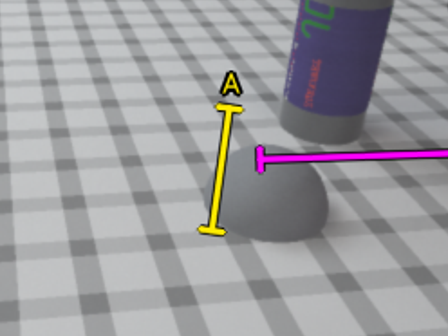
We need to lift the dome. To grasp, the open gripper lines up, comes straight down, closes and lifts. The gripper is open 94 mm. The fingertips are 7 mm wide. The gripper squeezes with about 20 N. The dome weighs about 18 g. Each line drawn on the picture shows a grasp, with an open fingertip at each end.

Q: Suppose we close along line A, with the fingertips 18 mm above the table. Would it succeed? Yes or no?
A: No
